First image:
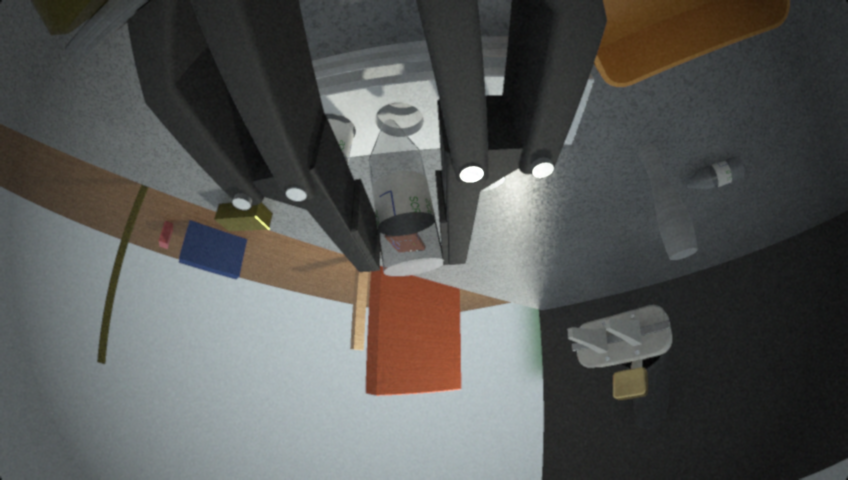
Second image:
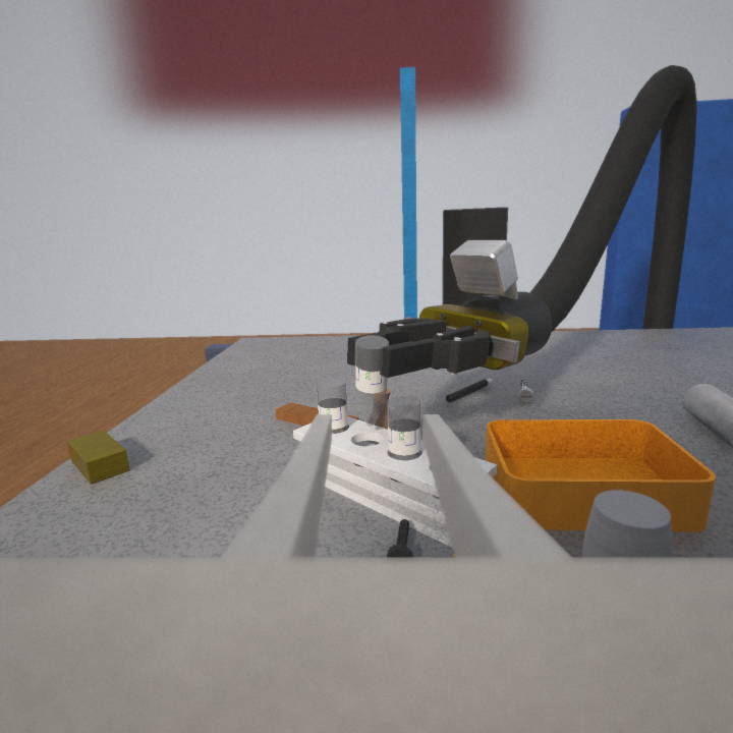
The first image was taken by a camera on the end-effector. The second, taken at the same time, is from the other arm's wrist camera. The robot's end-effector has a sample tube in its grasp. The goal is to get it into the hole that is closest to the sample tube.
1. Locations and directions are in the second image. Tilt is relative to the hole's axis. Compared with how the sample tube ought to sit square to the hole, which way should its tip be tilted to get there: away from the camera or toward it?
Toward it

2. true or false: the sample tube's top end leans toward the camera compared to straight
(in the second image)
true

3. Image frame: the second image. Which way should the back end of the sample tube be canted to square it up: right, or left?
It should be canted left.

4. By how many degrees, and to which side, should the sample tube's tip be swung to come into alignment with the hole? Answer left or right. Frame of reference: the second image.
3 degrees, right

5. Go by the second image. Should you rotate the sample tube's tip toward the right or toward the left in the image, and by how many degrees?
Toward the right, 3°

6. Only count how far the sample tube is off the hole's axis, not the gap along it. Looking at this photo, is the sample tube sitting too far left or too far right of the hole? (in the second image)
It's sitting too far right.

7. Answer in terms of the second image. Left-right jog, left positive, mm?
2.7 mm

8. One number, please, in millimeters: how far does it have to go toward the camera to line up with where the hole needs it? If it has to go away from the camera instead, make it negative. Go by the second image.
+7.0 mm

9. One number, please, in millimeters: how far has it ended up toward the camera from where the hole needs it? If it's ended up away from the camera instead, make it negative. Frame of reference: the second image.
-7.0 mm
